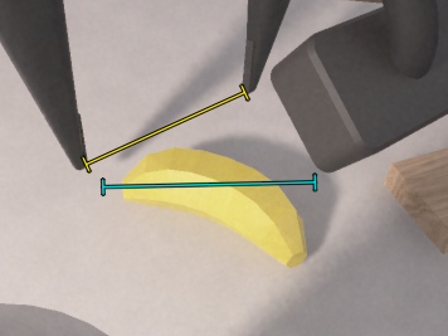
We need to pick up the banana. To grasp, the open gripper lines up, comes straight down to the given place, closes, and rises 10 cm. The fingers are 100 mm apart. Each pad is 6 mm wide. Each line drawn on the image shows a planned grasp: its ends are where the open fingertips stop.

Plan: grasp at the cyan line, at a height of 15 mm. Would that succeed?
No.
